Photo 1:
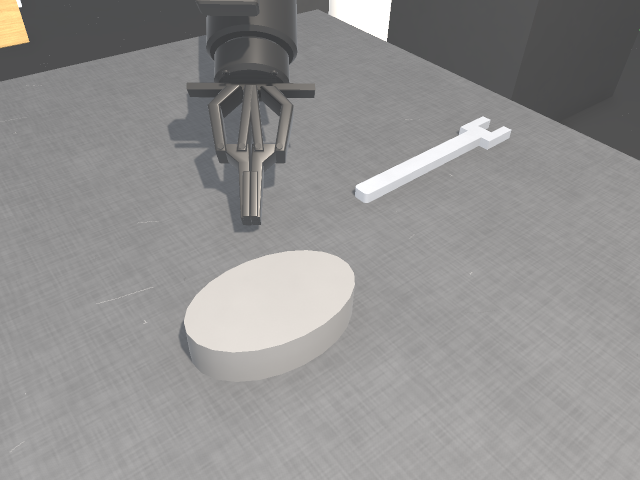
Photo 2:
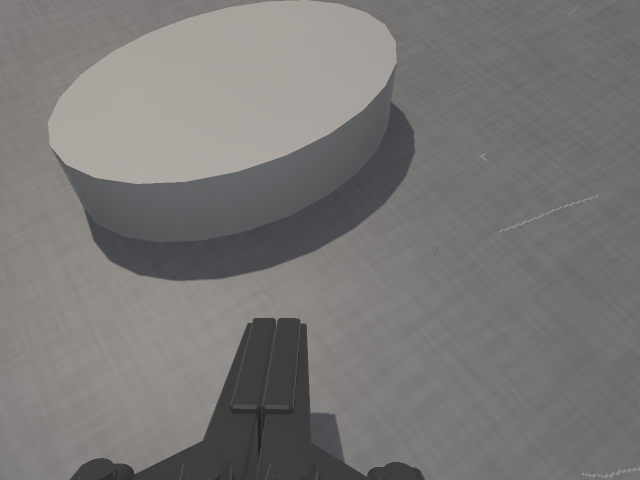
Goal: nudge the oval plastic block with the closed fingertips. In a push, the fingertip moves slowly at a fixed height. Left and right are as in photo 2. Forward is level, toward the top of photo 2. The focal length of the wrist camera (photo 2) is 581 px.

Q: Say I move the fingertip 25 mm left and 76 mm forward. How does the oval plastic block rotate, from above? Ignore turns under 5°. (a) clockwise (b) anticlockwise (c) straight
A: a

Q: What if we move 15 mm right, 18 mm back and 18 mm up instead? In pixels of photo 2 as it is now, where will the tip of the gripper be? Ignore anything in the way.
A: [351, 422]

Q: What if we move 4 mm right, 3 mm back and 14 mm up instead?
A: [294, 355]

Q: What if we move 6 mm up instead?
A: [276, 355]

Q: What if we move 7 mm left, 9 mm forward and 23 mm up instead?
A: [238, 282]

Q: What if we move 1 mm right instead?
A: [283, 366]
